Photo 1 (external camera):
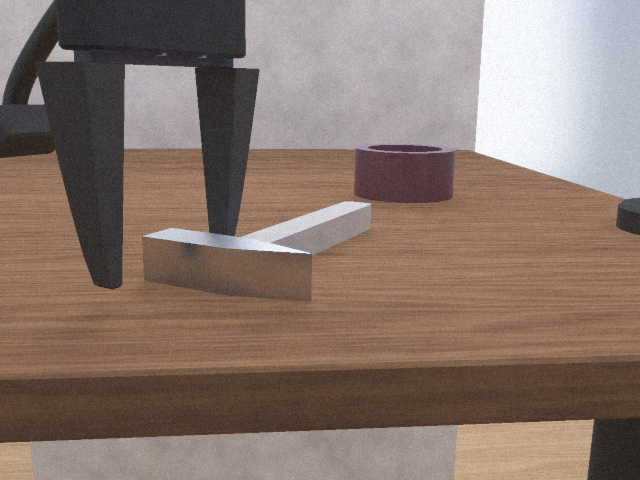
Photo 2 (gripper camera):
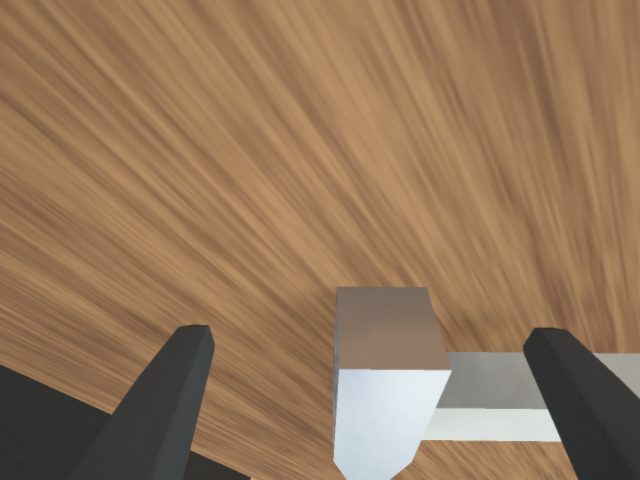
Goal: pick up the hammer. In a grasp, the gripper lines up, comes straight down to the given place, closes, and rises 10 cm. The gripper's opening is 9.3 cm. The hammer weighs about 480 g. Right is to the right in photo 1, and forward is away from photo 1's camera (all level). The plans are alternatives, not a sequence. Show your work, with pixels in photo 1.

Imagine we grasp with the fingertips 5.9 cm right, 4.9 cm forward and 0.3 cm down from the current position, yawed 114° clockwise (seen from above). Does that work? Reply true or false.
Open fingertips: [239, 238] and [323, 266]
Their height above the table: 0.5 cm
Way in: clear.
The fingers overlap it by 1.4 cm from their tips.
They meet a corner or a slope.
That's too steep for friction to hold.
Answer: false

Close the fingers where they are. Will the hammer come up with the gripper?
Open fingertips: [113, 285] and [218, 248]
Their height above the table: 0.8 cm
Way in: clear.
The fingers overlap it by 1.8 cm from their tips.
Width at the pads: 2.6 cm
Once gripped, the pads press on it head-on.
Weight: about 480 g
Center of mass: [226, 259], 3.1 cm horizontally from the middle of where it's gripped
The pads can hold that.
Answer: Yes.
